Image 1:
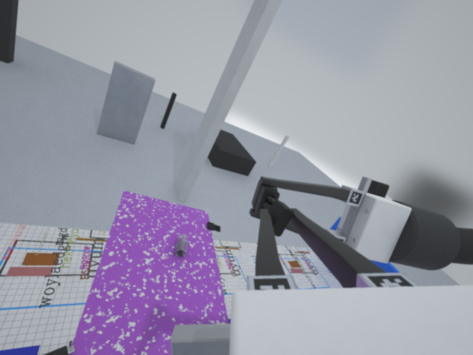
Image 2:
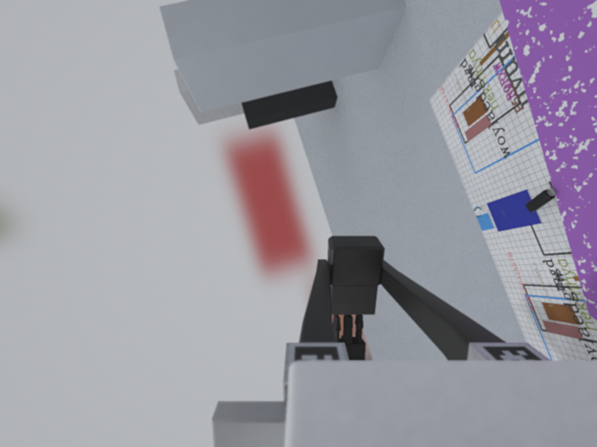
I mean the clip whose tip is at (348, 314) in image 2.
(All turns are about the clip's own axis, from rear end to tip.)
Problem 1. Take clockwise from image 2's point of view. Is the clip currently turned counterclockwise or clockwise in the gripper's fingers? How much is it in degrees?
Counterclockwise, 29.1°
